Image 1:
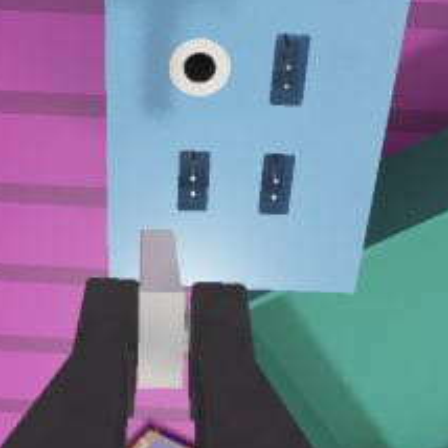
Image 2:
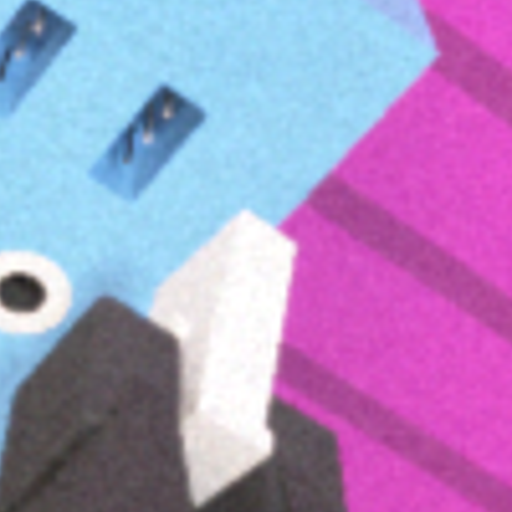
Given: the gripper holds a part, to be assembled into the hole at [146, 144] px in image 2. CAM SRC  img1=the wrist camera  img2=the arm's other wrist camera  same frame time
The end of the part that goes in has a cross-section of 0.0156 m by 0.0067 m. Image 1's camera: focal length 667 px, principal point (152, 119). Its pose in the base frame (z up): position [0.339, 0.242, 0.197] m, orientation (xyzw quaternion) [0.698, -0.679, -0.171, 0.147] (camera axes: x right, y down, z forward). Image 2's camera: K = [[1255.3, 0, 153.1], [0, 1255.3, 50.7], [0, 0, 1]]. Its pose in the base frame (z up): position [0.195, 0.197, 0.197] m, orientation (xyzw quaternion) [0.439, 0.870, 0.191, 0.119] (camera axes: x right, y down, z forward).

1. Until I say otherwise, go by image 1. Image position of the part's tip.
(156, 265)

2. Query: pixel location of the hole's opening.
(193, 181)

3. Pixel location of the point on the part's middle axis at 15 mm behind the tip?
(158, 304)

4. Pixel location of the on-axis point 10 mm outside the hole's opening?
(194, 206)

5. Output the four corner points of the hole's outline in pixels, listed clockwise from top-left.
(179, 150), (211, 151), (207, 211), (177, 210)

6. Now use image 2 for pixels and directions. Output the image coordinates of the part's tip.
(224, 267)

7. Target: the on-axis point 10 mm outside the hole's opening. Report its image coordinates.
(142, 189)

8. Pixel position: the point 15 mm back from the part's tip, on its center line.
(198, 377)

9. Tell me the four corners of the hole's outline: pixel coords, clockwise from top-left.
(162, 82), (210, 113), (132, 204), (85, 174)

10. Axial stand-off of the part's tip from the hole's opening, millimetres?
24.0 mm

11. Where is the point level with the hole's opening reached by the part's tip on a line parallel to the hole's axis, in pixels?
(222, 148)

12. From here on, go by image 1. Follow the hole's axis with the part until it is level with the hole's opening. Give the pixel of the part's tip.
(159, 199)

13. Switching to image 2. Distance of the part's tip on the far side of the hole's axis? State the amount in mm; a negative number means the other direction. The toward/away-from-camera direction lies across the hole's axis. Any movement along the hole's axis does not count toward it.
0.2

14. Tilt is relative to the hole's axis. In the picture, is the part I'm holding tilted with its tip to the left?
No

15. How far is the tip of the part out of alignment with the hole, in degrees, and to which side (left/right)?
10 degrees, right

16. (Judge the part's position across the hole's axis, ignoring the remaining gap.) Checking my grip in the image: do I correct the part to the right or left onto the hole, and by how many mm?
Left, 9.1 mm

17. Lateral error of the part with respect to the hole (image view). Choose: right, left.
Right

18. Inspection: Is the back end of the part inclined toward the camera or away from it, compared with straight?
The back end is inclined 8° away from the camera.
